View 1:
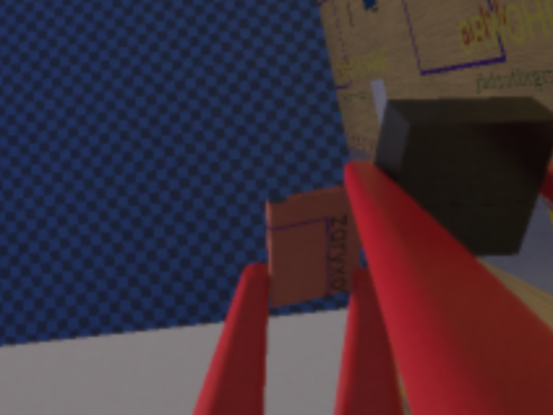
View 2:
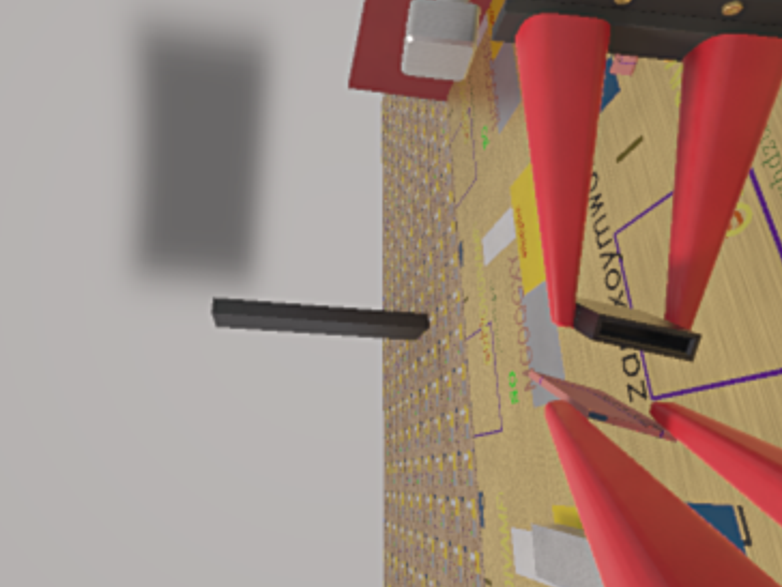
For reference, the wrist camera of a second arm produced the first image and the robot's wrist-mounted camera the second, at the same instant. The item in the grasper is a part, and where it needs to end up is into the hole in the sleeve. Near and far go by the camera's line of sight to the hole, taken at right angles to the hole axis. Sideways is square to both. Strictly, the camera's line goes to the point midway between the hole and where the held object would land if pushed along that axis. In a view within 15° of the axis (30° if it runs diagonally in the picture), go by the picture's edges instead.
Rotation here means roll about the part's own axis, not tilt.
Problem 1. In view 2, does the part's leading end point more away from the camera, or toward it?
away
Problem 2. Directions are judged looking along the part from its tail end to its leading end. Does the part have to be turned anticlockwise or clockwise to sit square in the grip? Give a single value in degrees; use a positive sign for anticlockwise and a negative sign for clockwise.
16
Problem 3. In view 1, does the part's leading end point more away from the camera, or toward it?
toward
